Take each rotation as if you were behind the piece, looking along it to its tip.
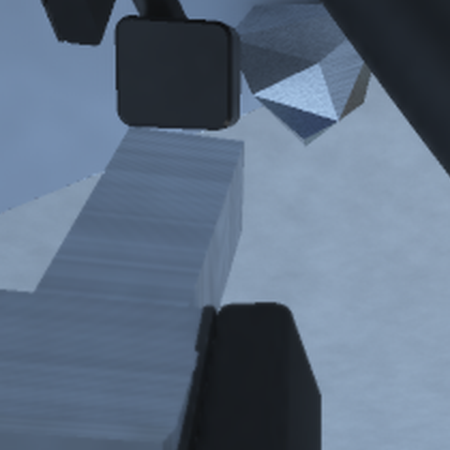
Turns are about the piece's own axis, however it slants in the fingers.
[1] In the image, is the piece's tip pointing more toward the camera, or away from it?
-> Away
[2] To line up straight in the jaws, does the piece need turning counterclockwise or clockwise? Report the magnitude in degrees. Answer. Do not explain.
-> 12° counterclockwise
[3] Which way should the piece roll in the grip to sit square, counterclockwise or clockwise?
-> Counterclockwise
